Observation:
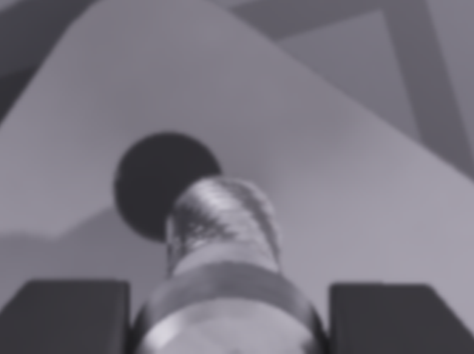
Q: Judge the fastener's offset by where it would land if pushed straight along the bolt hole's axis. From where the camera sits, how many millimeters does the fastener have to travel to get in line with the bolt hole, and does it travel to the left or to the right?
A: 4.2 mm, to the left
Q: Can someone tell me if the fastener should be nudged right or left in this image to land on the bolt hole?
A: It should be nudged left.
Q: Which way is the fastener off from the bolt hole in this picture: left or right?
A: right
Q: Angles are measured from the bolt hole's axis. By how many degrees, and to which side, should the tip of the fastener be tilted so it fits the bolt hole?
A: 2° to the right
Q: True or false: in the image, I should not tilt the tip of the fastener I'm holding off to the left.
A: True
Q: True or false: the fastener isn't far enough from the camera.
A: False
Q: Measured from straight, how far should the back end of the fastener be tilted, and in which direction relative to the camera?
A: 6°, toward the camera
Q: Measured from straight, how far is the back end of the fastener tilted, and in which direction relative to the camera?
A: 6°, away from the camera
